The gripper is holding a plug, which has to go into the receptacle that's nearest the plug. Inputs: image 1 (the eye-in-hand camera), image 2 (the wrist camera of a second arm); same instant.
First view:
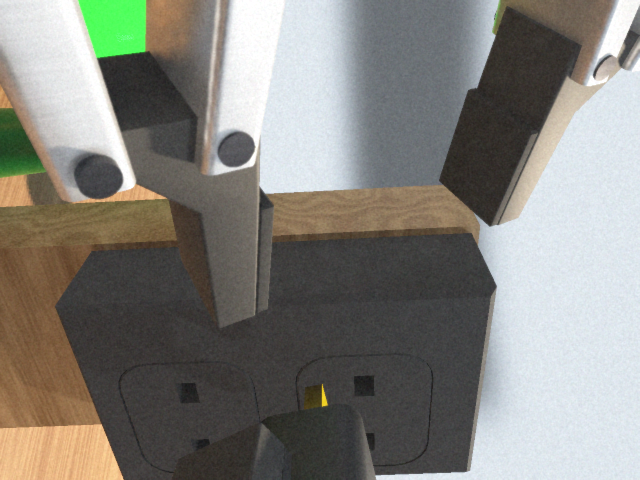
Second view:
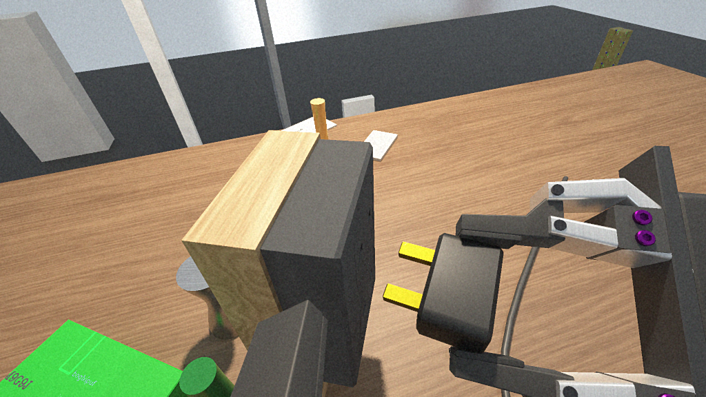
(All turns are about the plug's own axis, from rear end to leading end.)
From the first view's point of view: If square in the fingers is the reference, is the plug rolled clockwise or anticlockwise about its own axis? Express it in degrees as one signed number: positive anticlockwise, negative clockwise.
-21
